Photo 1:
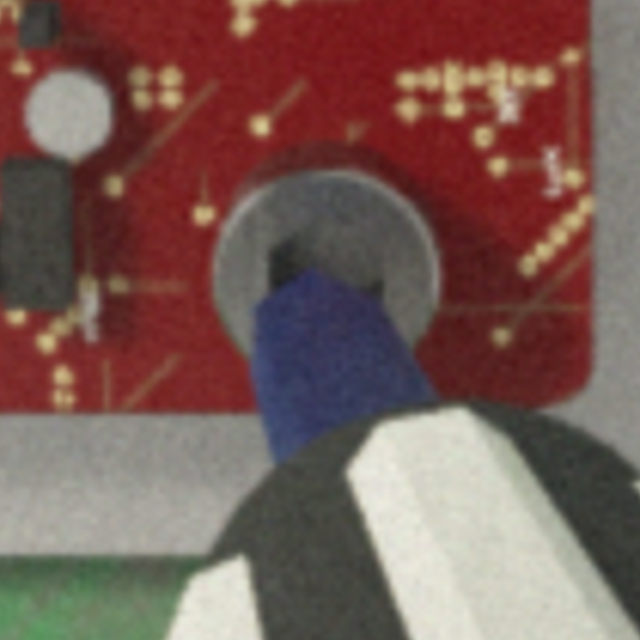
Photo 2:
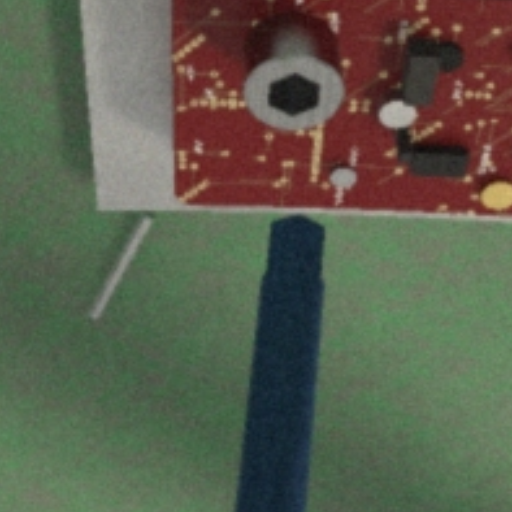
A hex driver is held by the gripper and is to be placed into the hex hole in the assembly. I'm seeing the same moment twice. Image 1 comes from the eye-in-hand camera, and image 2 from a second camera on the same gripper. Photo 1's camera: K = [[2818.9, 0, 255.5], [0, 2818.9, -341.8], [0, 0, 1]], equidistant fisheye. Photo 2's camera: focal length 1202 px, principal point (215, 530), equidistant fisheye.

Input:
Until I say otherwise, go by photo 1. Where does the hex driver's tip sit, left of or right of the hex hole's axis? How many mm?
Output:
Right, 0.1 mm
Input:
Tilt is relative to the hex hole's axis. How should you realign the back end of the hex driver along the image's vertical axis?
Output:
Tilt it down
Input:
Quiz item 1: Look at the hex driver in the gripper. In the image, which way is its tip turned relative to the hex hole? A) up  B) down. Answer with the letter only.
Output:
B
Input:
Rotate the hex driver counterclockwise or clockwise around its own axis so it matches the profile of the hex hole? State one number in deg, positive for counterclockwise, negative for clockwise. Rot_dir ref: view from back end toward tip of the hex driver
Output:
-1
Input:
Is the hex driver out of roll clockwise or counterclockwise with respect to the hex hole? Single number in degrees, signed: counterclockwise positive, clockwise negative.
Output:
+1
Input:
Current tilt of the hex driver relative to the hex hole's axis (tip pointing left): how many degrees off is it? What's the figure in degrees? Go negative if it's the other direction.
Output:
+6
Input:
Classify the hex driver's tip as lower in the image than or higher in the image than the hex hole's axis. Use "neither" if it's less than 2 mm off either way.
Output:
Higher
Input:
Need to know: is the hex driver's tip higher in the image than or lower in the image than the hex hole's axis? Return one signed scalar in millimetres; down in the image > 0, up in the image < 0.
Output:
-3.0
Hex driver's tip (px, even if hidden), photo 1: (316, 337)
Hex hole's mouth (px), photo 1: (325, 281)
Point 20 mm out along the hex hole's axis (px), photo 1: (318, 352)
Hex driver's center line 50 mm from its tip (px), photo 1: (400, 537)
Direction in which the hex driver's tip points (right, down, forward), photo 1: [-0.05, 0.06, 1.00]
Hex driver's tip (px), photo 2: (297, 230)
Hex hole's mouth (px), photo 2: (294, 95)
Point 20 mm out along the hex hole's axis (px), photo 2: (298, 180)
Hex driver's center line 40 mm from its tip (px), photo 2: (274, 468)
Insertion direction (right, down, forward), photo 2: [0.01, -0.88, 0.48]
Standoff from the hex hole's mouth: 27.6 mm
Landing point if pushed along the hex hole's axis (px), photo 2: (291, 108)
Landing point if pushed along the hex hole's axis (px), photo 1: (327, 240)
